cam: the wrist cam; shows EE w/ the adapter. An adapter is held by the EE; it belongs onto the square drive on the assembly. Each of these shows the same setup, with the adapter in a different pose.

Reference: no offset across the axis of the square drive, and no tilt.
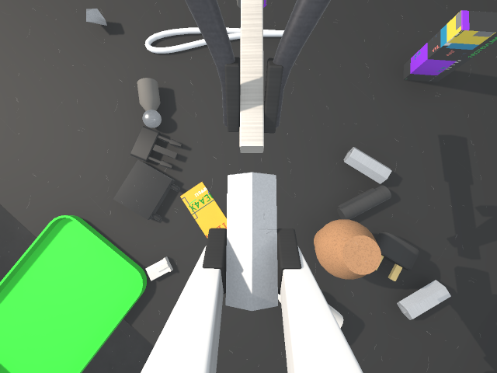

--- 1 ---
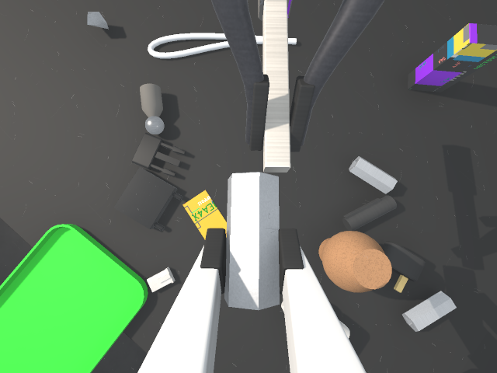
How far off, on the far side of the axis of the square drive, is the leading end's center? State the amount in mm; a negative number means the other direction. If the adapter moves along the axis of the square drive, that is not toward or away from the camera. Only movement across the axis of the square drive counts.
3.5

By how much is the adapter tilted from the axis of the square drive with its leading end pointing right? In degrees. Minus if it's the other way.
0
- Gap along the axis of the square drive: 2.2 mm

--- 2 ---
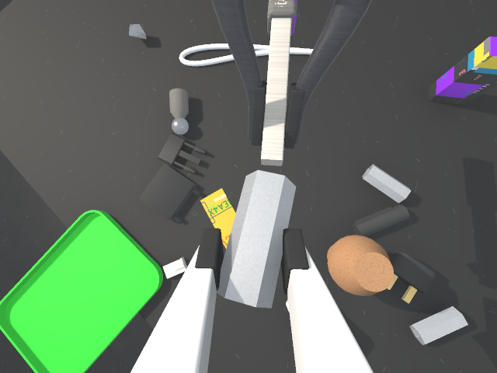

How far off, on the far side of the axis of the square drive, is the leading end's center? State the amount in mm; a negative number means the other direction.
-6.7

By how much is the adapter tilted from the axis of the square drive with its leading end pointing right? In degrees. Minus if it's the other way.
9
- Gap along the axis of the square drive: 9.5 mm

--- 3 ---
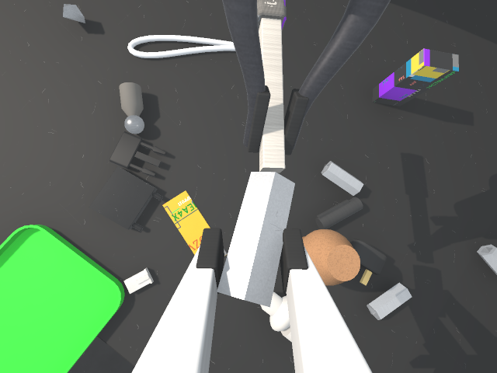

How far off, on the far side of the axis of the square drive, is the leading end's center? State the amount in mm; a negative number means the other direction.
-1.3

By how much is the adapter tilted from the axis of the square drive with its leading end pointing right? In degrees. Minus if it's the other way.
13
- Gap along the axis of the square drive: 5.4 mm

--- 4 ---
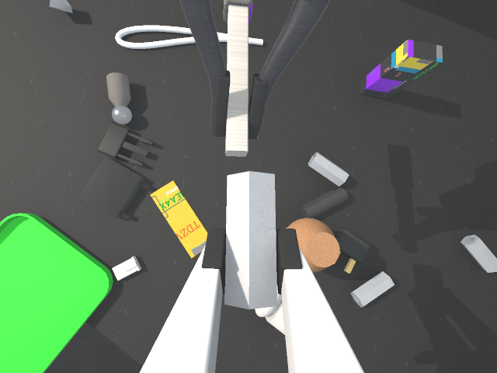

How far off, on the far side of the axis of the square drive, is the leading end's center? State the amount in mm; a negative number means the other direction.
-9.6

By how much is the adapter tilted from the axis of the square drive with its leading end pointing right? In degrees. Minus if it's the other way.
0
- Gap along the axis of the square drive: 12.6 mm

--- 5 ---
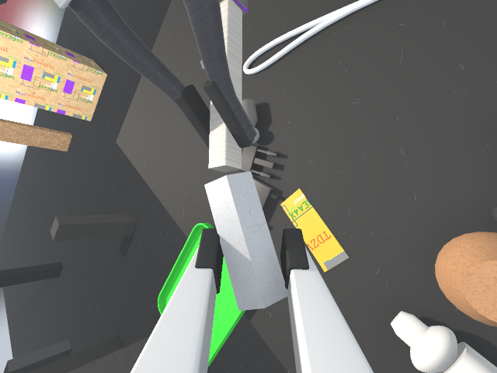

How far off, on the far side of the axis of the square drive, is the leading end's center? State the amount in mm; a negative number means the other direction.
1.8

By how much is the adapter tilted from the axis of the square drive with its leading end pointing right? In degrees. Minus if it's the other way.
-17
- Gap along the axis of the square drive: 4.0 mm
